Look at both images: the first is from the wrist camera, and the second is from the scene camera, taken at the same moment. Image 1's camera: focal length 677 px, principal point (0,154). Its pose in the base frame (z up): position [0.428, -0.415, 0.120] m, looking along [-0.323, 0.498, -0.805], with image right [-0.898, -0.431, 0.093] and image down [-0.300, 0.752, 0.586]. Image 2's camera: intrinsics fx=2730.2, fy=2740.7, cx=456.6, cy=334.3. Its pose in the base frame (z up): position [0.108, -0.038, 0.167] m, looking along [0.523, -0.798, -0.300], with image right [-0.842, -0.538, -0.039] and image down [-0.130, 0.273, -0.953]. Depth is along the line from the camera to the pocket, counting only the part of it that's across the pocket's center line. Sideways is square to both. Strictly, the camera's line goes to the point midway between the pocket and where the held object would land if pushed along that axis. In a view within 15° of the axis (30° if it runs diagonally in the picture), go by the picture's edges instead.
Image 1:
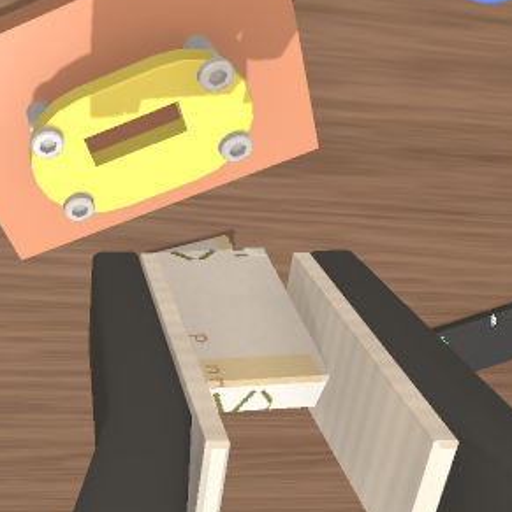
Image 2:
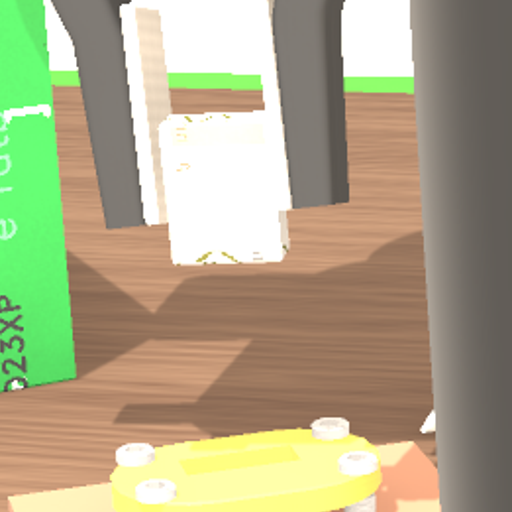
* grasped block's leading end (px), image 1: (199,263)
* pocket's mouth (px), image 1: (135,134)
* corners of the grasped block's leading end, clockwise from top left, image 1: (147,253), (257,247), (249,272), (143,277)
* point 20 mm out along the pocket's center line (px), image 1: (166,202)
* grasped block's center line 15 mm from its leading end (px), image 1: (233,345)
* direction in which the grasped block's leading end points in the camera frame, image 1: [-0.06, -0.60, 0.80]
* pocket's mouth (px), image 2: (239,460)
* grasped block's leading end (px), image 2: (231,258)
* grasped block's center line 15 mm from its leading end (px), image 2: (222,166)
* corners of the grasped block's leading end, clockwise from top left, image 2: (184,255), (285,252), (280,261), (177,265)
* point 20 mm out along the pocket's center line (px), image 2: (231,341)
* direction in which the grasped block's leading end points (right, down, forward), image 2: [0.07, 0.95, 0.31]
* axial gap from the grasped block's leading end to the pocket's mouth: 33.7 mm
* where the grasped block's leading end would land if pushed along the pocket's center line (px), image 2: (244,460)
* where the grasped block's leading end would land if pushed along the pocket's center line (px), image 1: (140,136)

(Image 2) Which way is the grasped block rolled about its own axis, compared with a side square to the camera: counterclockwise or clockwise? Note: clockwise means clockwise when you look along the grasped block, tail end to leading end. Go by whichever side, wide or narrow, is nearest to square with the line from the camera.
clockwise

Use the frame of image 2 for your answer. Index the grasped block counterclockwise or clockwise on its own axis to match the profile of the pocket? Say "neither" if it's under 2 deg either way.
counterclockwise

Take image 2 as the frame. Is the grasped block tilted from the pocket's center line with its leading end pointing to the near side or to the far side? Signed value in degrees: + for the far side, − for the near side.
0

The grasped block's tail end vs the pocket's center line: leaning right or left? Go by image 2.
left

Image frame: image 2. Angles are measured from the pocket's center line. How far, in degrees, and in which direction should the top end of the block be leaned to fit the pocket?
2° to the right

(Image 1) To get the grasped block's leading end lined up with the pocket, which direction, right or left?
left
